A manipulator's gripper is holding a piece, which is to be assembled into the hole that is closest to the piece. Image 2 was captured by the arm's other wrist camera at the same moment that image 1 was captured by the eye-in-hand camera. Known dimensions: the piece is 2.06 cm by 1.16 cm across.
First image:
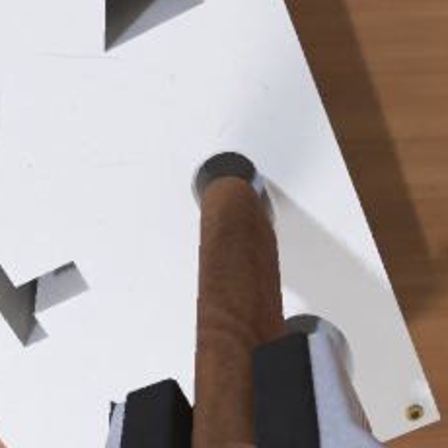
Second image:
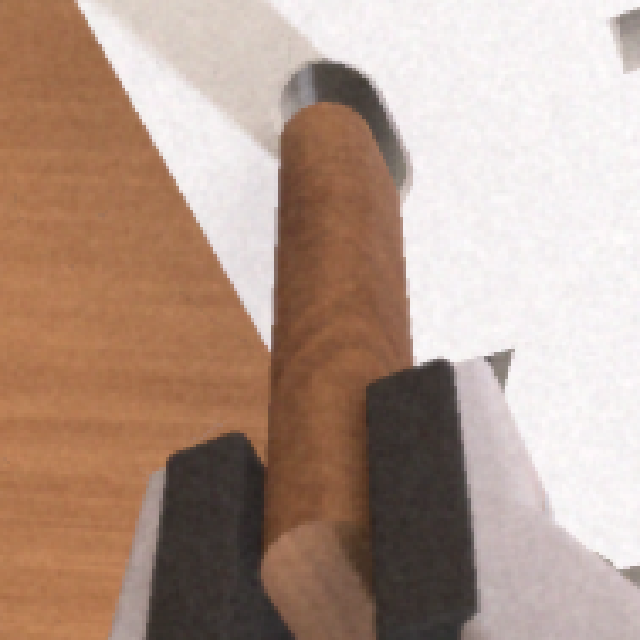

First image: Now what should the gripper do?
Swing the piece's back end 6 deg right, pivoting on its tip. Move the piece 0.5 mm right. Then guide it straight in.
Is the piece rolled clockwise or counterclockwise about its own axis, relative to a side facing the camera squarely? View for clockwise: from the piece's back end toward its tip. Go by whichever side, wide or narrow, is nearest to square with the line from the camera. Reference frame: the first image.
counterclockwise
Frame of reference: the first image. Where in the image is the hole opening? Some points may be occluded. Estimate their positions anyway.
(236, 203)
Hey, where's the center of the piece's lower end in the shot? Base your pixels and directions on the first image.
(239, 223)
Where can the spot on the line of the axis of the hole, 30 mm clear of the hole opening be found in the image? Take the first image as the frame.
(255, 273)
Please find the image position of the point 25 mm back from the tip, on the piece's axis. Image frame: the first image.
(241, 290)
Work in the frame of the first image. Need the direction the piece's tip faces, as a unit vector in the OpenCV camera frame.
[0.00, -0.65, 0.76]
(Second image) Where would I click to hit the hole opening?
(343, 143)
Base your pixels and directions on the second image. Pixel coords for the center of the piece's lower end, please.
(340, 177)
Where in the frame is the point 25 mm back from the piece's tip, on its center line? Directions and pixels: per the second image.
(343, 282)
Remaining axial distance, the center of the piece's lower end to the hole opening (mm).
8.9 mm
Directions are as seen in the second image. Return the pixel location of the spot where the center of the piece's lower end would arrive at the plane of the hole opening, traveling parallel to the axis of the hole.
(346, 142)
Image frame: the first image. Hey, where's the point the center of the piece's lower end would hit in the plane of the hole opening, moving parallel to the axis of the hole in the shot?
(234, 204)
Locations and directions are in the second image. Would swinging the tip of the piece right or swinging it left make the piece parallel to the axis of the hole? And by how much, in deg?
right, 5 deg
